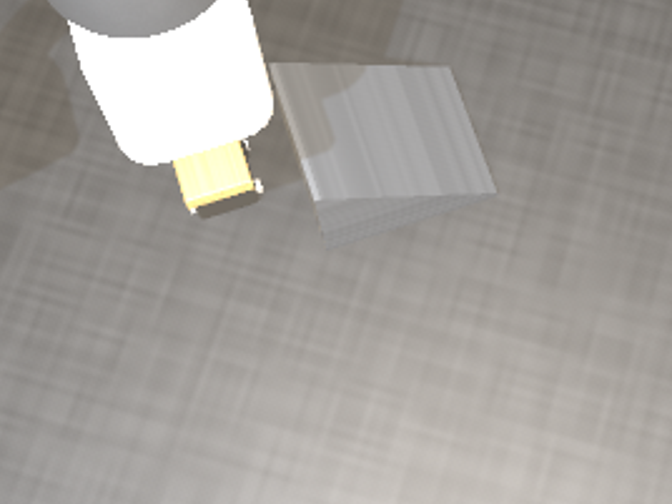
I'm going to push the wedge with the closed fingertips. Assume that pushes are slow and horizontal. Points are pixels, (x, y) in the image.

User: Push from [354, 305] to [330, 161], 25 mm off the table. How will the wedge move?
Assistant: It slides, and turns clockwise by about 20° (seen from above).
